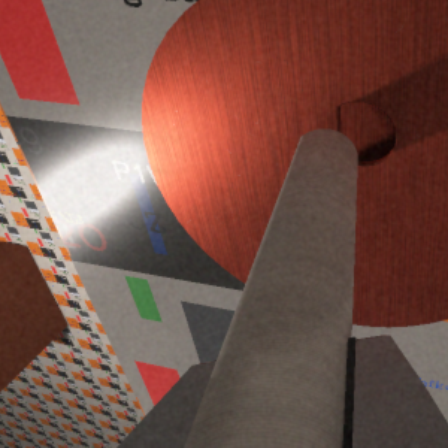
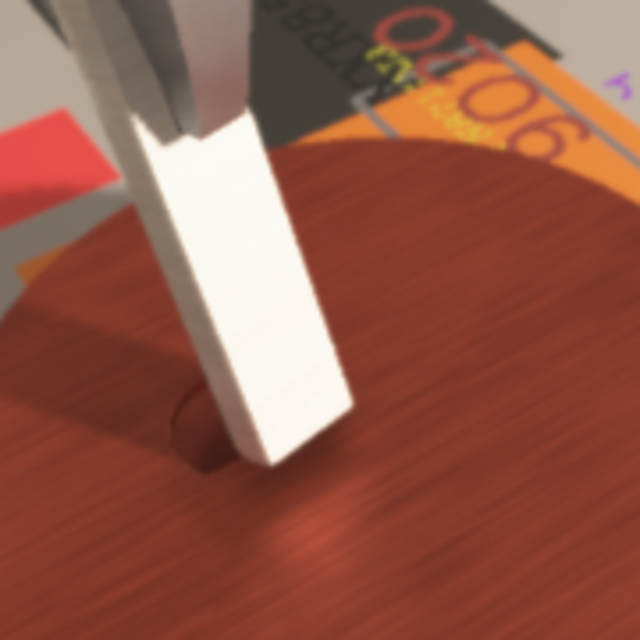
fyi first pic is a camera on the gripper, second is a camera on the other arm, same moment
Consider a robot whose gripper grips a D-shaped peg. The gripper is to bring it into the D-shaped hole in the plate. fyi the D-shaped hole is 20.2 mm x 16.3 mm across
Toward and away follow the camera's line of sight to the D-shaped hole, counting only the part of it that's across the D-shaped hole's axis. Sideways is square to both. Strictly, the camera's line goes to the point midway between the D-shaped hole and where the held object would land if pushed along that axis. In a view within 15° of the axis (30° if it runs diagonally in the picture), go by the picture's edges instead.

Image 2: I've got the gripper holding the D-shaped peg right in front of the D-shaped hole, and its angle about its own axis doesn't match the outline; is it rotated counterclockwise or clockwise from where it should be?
It's rotated 7° counterclockwise from where it should be.

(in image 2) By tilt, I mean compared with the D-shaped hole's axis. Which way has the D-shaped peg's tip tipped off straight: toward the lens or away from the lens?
Toward the lens, by 11°.

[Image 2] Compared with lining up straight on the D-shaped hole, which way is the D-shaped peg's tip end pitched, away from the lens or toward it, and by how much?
Toward the lens, 11°

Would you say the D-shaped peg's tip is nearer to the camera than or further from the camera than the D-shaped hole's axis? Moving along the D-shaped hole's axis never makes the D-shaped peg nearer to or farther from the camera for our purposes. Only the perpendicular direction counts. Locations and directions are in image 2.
Nearer

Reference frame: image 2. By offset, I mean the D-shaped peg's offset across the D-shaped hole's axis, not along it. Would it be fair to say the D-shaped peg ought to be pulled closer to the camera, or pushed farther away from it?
pushed

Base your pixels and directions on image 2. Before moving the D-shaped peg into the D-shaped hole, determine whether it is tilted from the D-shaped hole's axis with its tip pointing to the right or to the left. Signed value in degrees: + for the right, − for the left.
10

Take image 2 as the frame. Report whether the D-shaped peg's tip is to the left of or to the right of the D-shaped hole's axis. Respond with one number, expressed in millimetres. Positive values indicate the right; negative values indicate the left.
9

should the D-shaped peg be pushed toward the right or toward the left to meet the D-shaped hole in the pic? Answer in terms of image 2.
toward the left
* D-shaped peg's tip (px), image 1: [324, 159]
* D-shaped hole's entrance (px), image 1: [360, 135]
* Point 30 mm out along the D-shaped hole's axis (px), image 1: [323, 209]
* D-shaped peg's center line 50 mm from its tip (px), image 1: [288, 333]
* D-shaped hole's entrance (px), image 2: [234, 422]
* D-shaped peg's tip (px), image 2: [292, 420]
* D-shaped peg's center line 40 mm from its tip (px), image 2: [208, 201]
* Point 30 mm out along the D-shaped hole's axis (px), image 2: [209, 284]
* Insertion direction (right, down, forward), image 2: [0.06, 0.76, 0.65]
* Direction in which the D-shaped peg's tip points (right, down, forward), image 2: [0.26, 0.82, 0.50]
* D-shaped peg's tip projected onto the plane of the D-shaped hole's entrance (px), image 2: [295, 442]
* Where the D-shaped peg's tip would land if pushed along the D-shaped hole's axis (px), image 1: [330, 148]

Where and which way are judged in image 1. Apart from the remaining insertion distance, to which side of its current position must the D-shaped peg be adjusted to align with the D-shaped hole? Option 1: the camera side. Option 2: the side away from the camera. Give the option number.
1

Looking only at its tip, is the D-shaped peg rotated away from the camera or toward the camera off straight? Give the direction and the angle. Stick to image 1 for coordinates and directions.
Away from the camera, 11°

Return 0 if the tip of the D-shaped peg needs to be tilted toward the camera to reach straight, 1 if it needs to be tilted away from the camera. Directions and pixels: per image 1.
0
